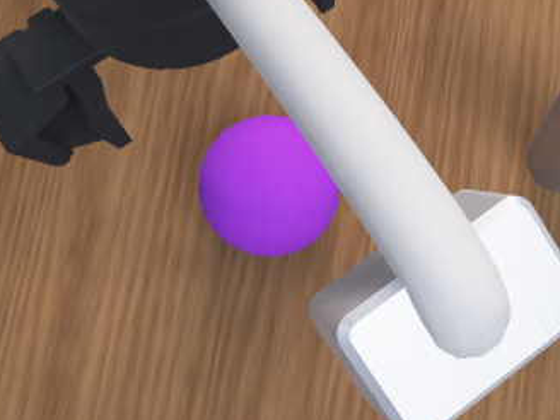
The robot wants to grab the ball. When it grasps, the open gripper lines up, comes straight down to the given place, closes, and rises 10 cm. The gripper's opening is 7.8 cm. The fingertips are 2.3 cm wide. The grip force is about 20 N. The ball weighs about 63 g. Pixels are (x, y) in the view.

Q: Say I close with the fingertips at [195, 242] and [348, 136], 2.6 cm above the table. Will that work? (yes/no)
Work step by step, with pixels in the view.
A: Way in: clear.
The fingers overlap it by 3.3 cm from their tips.
Width at the pads: 5.8 cm
Once gripped, the pads press on it head-on.
Weight: about 63 g
Center of mass: [269, 186], 0.1 cm horizontally from the middle of where it's gripped
The pads can hold that.
Answer: yes
